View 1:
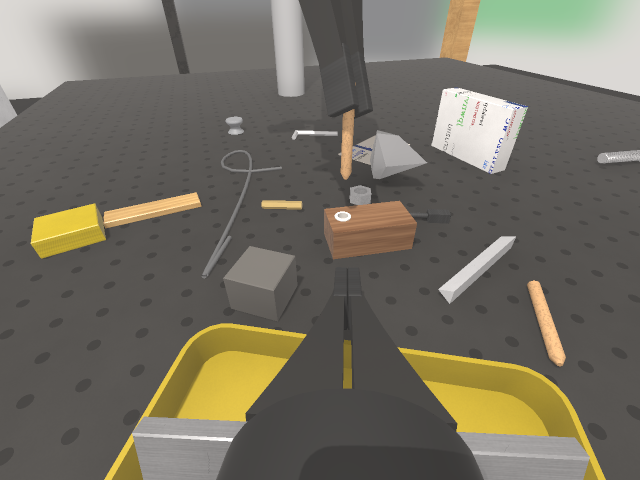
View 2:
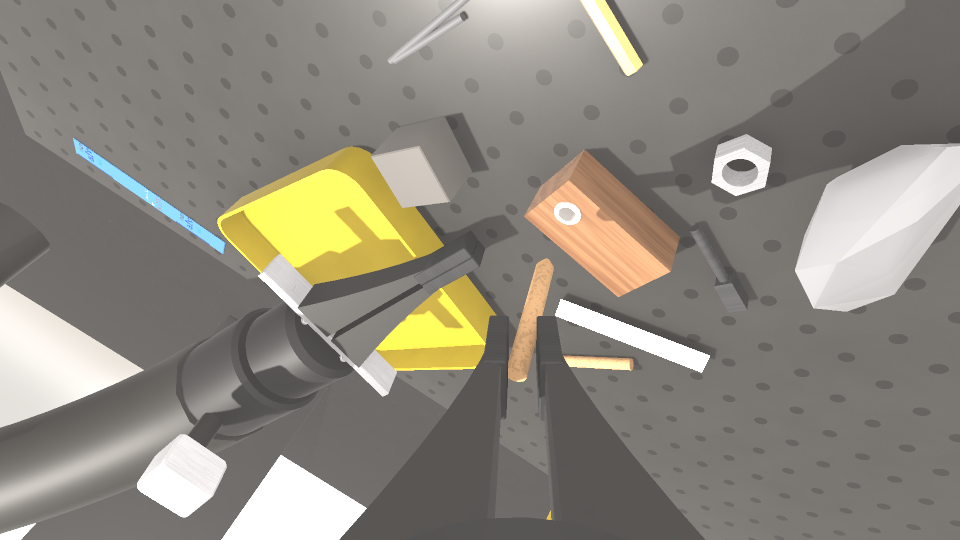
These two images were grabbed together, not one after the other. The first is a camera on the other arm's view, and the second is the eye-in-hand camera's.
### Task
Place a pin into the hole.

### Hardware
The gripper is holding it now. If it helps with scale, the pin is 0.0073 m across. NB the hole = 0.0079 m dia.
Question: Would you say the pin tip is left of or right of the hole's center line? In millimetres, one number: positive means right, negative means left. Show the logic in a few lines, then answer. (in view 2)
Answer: Tip at (546, 261), hole at (567, 214)
Gap along the axis ≈ 29.9 mm
Pushed straight in, it lands at (568, 215)
Its miss has a component of 1.8 px right
Scale that way ≈ 2.27 px/mm
Offset = 1.8 / 2.27 = 0.8 mm
Answer: +0.8
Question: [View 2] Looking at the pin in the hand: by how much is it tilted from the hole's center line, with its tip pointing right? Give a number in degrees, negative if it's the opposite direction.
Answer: -7
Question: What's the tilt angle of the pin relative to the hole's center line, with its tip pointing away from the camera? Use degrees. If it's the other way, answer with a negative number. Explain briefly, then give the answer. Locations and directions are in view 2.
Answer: If it were straight, the pin would be seen about 48° from end-on
It's seen about 40° from end-on
Its rear end leans 48 - 40 = 8° towards the camera, so its tip points away from the camera
Answer: +8
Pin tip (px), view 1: (345, 178)
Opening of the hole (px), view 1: (342, 215)
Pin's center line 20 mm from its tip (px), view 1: (346, 149)
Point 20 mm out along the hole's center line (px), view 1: (343, 191)
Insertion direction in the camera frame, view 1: [0.00, 0.80, 0.60]
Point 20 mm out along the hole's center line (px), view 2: (552, 244)
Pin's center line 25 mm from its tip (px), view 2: (535, 302)
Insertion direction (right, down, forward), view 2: [0.40, -0.69, 0.61]
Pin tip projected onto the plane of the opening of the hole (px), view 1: (343, 215)
